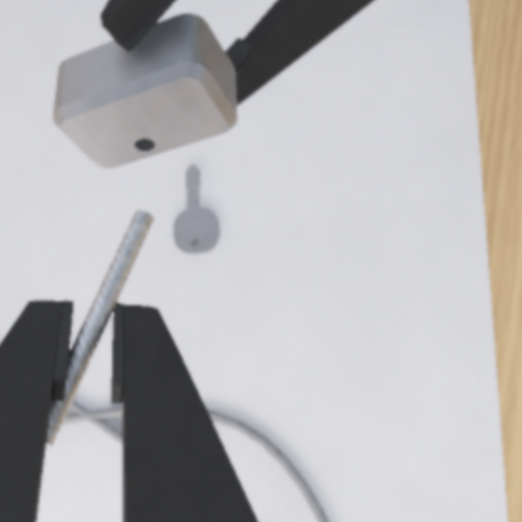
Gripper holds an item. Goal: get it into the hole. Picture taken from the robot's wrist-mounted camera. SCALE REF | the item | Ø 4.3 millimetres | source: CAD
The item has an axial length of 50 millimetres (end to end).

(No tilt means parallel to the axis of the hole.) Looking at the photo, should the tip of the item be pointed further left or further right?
It should be pointed further left.
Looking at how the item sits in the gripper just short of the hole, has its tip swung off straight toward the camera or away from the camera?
Its tip has swung 2° away from the camera.
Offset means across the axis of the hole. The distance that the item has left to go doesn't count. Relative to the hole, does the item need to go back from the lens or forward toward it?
Back from the lens, 1.4 mm.
